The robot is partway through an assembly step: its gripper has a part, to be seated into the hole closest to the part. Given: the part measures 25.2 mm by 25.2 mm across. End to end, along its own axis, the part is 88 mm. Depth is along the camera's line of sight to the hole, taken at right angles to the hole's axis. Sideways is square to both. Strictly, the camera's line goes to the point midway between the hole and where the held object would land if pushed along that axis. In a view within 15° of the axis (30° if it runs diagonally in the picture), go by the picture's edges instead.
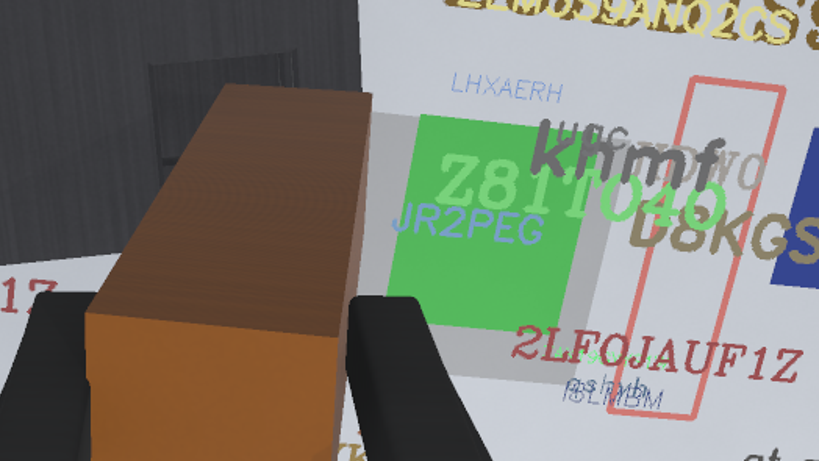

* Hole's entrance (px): (228, 126)
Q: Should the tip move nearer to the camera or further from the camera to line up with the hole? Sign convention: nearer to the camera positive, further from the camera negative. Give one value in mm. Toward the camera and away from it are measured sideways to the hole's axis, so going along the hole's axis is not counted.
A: 5.4
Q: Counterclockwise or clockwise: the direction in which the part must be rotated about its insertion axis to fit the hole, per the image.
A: counterclockwise
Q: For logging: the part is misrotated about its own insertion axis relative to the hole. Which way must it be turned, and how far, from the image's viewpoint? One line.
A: counterclockwise 6 degrees
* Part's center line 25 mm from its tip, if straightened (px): (318, 208)
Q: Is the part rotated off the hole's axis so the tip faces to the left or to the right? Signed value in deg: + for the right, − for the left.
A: 13
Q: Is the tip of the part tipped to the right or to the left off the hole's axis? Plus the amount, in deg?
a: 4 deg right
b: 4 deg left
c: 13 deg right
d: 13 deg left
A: c
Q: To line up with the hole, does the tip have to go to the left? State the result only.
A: Yes
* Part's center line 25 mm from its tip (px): (278, 209)
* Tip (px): (295, 157)
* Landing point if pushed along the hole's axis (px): (284, 134)
